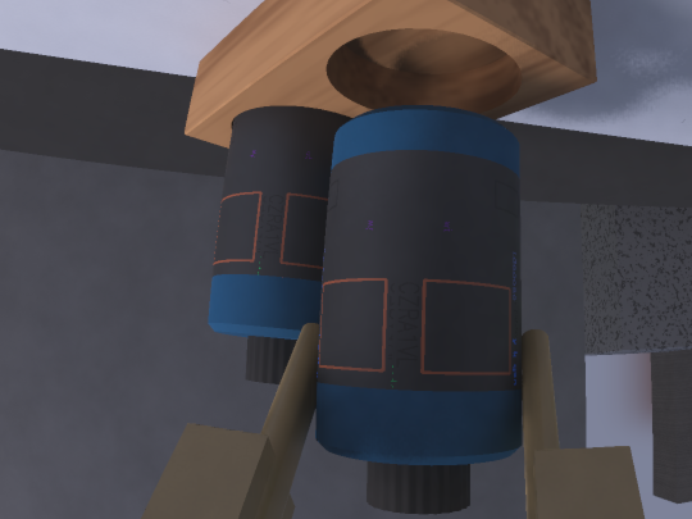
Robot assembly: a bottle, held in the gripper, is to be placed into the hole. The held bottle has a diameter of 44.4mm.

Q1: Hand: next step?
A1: Move the bottle 1.5 mm left and 10.3 mm toward the camera. Then push it straight in.
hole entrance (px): (423, 79)
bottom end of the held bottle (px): (427, 139)
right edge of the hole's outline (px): (520, 85)
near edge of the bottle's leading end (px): (429, 105)
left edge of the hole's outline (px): (326, 74)
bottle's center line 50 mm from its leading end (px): (420, 351)
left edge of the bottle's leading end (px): (344, 135)
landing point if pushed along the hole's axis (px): (429, 99)
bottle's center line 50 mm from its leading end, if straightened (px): (420, 351)
